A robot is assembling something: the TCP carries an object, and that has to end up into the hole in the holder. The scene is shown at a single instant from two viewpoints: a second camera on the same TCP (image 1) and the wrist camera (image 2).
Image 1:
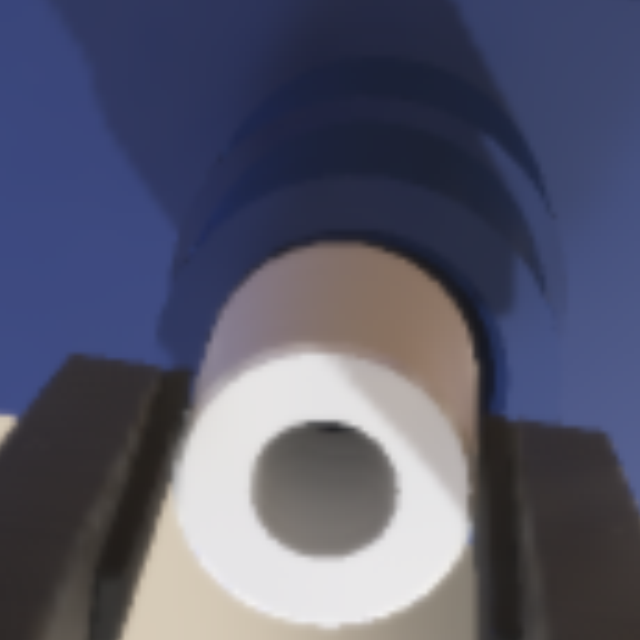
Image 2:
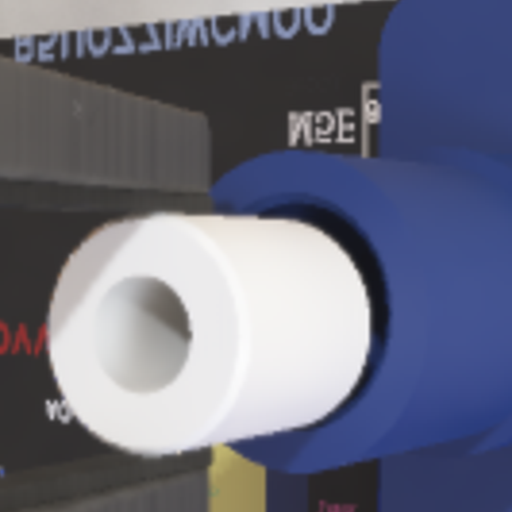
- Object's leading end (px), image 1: (340, 372)
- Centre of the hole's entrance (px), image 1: (355, 379)
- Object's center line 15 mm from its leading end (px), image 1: (328, 455)
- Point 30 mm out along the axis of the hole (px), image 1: (334, 519)
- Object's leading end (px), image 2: (276, 324)
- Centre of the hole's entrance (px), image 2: (290, 311)
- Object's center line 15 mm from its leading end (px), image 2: (181, 331)
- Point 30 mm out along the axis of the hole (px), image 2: (45, 327)
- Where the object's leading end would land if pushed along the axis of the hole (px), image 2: (283, 323)
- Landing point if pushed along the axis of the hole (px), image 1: (341, 368)
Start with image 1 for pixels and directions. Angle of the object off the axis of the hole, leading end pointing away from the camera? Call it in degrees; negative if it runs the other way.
-6
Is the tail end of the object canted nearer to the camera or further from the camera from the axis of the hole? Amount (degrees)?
6° further
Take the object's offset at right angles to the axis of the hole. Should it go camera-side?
No.
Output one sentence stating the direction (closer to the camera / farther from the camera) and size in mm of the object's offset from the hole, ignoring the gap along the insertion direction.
The object is 0.7 mm closer to the camera.
